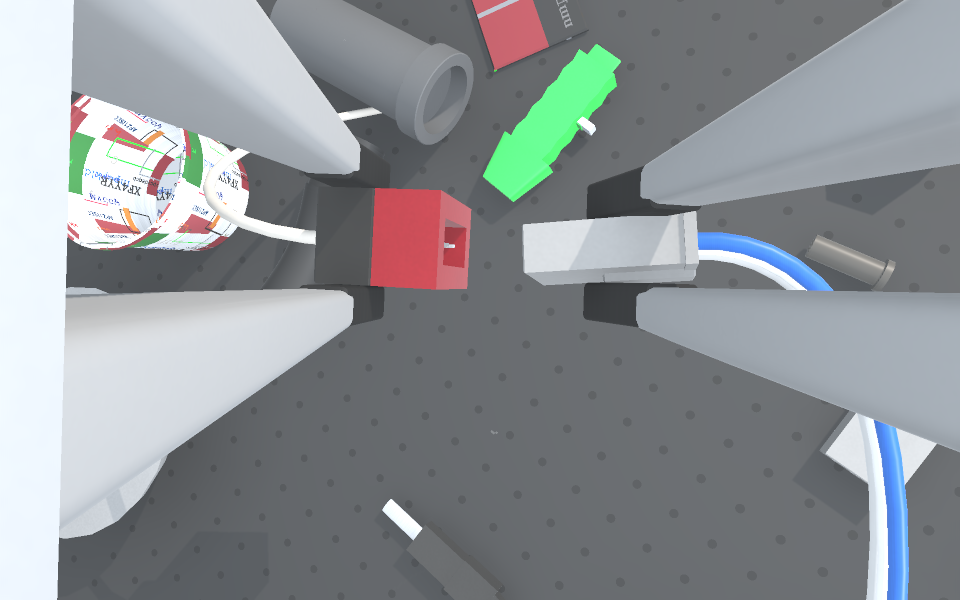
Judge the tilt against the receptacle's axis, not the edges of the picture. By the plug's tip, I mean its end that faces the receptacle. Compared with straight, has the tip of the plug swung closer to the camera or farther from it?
farther

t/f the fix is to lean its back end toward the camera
false

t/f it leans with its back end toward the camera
true

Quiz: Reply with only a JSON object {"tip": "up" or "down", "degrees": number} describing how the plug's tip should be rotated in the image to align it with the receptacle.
{"tip": "up", "degrees": 6.4}

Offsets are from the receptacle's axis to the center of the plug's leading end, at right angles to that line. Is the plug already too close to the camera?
Yes

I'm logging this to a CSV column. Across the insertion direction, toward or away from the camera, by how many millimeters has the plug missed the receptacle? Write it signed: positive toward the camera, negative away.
9.0

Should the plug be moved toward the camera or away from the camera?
away from the camera

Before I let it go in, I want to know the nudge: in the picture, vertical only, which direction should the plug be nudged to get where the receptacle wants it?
Up

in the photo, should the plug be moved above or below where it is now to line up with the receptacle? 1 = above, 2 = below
1

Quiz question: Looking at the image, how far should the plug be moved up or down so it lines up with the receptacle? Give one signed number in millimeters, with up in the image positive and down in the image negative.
+1.7 mm
